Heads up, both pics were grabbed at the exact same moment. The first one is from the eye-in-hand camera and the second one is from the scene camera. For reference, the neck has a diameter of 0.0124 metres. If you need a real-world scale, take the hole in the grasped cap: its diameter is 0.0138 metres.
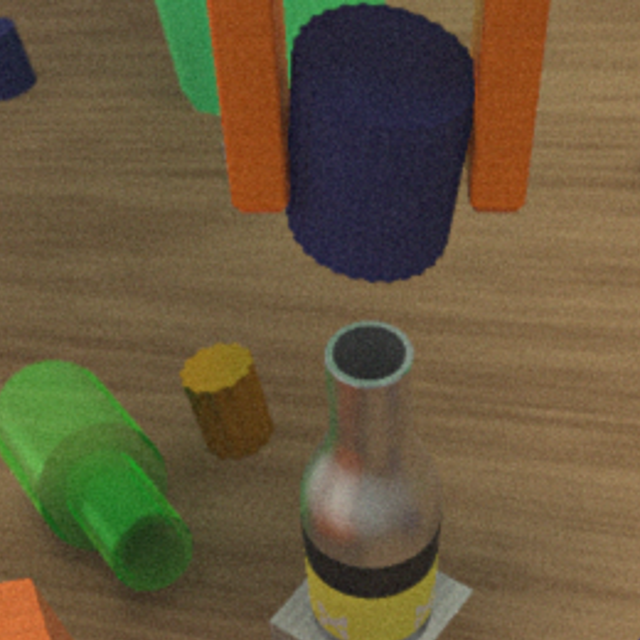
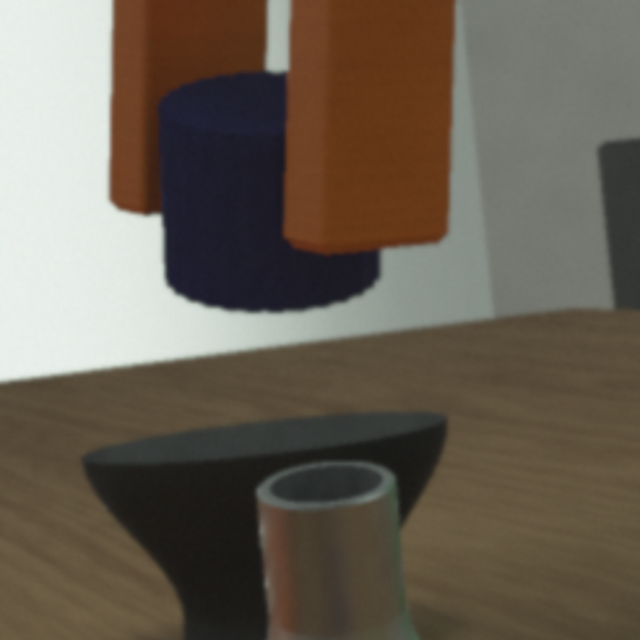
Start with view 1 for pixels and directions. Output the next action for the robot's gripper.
Swing the grasped cap's back end 7° left, pivoting on its leading end. Move the grasped cap 0.004 m to the far side. Then slide it straight on.

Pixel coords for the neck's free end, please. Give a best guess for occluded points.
[369, 352]

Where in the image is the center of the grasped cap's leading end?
[368, 222]

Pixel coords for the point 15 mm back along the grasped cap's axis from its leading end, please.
[386, 71]

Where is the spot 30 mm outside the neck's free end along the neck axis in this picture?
[366, 103]

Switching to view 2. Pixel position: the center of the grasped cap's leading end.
[272, 274]

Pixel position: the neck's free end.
[326, 483]

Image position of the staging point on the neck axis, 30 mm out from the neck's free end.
[295, 154]

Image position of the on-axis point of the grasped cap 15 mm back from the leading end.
[269, 108]

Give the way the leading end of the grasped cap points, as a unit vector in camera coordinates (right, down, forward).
[0.01, 0.96, 0.29]

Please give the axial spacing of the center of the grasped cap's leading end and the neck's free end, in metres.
0.020 m

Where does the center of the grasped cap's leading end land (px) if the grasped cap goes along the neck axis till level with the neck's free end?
[294, 495]

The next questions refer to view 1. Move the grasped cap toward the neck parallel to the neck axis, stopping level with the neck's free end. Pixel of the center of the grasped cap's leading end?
[369, 373]

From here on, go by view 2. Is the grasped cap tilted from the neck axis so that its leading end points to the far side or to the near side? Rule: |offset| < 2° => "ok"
far side
